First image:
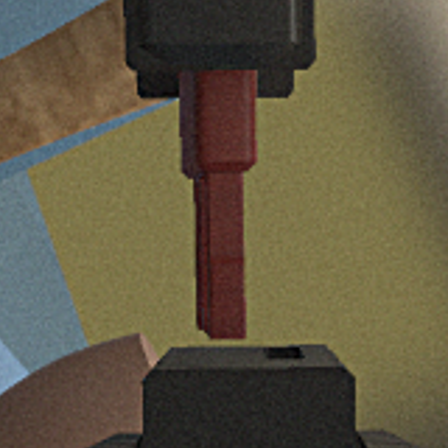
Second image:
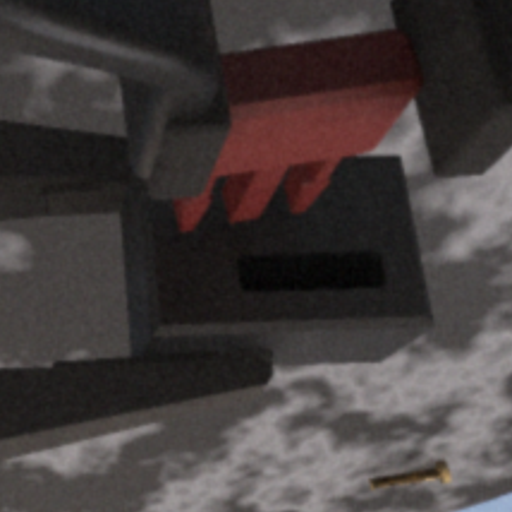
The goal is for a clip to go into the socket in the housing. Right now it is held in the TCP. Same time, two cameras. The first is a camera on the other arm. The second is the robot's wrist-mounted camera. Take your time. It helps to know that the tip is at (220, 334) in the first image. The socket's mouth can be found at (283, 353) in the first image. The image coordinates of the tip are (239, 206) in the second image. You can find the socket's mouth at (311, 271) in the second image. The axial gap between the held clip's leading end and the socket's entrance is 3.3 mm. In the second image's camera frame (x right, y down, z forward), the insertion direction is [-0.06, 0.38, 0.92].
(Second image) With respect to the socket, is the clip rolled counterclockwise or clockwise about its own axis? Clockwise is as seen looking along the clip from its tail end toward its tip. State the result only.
counterclockwise

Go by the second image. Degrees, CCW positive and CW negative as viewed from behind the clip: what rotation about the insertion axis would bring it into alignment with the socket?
-8°

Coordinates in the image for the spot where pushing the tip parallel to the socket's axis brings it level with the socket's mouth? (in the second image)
(233, 215)

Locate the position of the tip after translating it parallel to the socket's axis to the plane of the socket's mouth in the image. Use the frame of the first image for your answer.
(220, 360)

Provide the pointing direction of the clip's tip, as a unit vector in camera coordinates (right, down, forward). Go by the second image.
[-0.04, 0.39, 0.92]

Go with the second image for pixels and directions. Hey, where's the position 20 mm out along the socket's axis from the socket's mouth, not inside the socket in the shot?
(362, 215)

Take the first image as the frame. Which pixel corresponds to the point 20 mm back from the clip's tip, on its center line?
(216, 173)

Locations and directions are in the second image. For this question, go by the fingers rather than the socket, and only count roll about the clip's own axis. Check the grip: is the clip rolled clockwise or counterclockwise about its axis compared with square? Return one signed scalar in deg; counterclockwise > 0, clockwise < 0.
5

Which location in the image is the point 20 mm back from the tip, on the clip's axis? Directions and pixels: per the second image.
(274, 138)

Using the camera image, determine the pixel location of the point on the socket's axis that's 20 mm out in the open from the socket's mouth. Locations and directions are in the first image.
(281, 202)

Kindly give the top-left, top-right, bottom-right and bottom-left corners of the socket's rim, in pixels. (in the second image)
(236, 255), (381, 250), (387, 287), (240, 292)

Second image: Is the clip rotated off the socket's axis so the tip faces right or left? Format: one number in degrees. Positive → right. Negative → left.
1

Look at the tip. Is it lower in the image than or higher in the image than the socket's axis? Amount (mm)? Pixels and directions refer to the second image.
higher, 8 mm

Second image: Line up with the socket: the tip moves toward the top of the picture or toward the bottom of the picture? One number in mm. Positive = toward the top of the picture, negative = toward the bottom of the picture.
-8

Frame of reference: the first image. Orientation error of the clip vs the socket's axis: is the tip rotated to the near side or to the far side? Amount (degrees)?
far side, 1°
